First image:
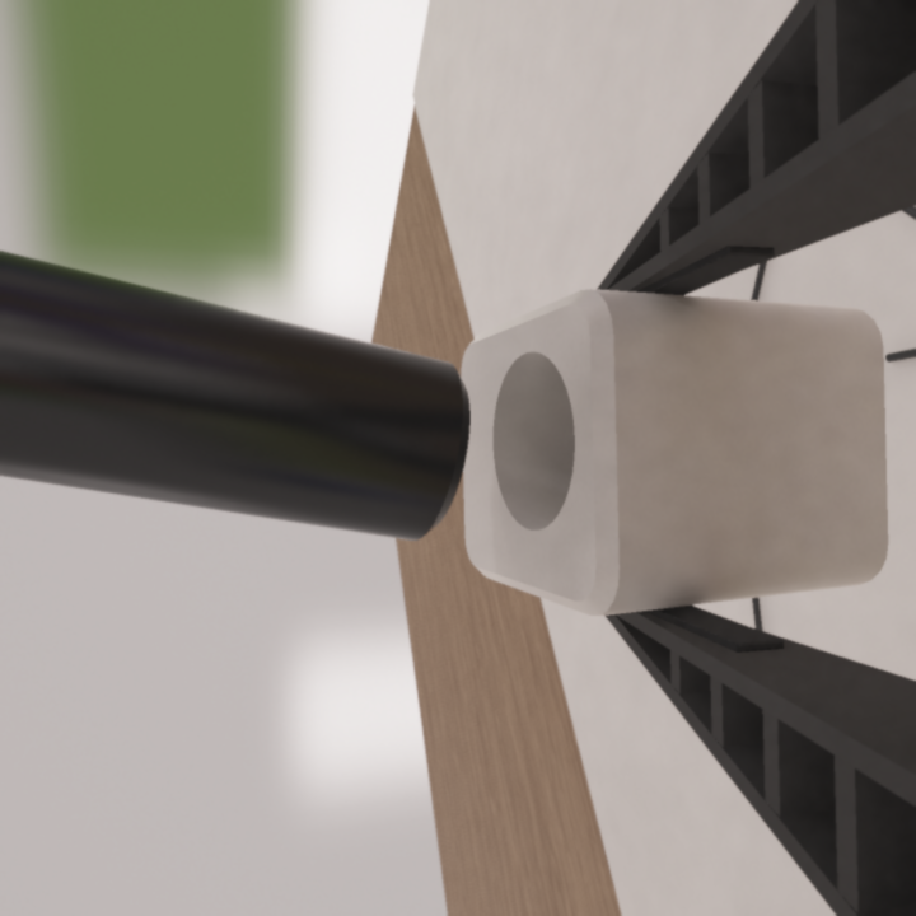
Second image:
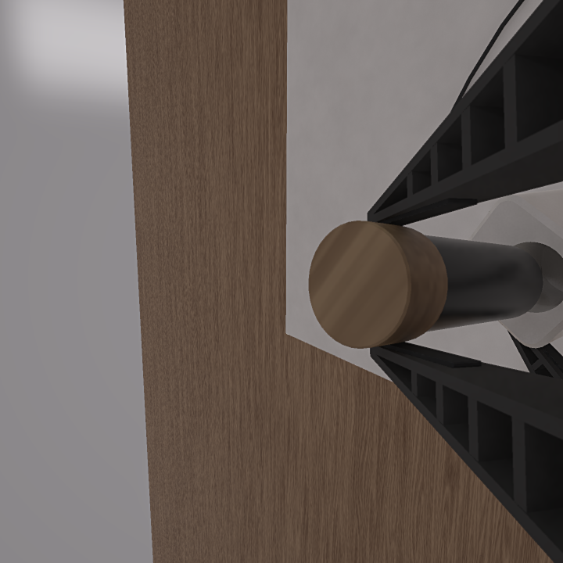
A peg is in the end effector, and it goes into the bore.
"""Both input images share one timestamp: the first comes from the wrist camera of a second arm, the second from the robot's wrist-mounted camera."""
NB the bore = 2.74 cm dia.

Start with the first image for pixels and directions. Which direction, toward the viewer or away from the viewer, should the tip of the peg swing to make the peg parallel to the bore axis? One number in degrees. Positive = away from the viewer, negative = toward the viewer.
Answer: +1
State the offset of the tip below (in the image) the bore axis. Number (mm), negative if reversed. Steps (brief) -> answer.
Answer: Tip at [439, 453], bore at [529, 441]
Gap along the axis ≈ 13.8 mm
Pushed straight in, it lands at [522, 451]
Its miss has a component of 9.9 px toward the bottom of the picture
Scale that way ≈ 6.45 px/mm
Offset = 9.9 / 6.45 = 1.5 mm
=> +1.5
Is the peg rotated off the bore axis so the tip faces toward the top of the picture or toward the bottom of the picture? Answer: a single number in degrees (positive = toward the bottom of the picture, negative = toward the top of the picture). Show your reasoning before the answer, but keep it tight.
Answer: Tip at [439, 453]
50 mm back along its center line: [72, 378]
If it were straight, that would be at [63, 461]
The difference has a component of 83.3 px toward the top of the picture
At about 7.95 px/mm, that's 83.3 / 7.95 = 10.5 mm
Its rear end leans asin(10.5 / 50) = 12° that way, so its tip points toward the bottom of the picture
=> +12
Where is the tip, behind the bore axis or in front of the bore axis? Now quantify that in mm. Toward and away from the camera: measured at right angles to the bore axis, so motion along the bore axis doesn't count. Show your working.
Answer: The first image: tip at [439, 453], bore at [529, 441]
The second image: tip at [504, 281], bore at [530, 277]
Let g be the gap along the axis, d the offset away from the first image's camera, and s the offset downward in the first image
s ≈ 1.5 mm
In the first image it looks 13.4 mm out along the axis: 0.89 g + 0.45 d = 13.4
In the second image it looks -1.5 mm across the axis (down is positive): -0.89 d + 0.45 s = -1.5
Solving: g = 13.8 mm, d = 2.4 mm
=> Behind, 2.4 mm
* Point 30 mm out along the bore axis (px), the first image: [335, 444]
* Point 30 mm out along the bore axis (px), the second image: [487, 291]
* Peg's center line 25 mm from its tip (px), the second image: [474, 282]
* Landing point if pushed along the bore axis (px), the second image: [523, 275]
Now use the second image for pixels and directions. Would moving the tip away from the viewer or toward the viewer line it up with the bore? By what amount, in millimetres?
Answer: Toward, 2.5 mm
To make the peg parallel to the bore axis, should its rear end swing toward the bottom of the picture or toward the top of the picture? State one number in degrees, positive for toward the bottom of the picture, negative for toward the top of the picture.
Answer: +6
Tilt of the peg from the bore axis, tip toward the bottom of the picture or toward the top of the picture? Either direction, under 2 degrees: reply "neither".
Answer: Down
